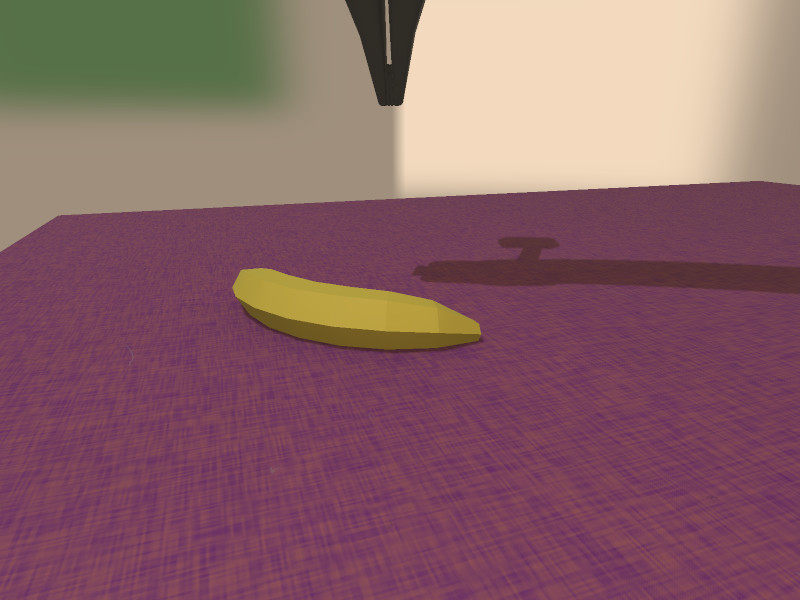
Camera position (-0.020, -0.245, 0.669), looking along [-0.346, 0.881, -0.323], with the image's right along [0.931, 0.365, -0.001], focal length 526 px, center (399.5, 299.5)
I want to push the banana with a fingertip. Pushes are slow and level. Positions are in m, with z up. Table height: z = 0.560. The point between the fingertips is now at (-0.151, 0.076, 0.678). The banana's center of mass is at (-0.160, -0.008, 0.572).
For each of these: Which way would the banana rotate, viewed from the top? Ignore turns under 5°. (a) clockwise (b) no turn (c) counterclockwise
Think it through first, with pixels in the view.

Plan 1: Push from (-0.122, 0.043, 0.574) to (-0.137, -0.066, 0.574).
Center of mass: (318, 306)
Path: (417, 284) to (299, 350)
Looking along the push, its line passes 0.031 m left of the center of mass.
Pushing on the left turns it clockwise.
Answer: a
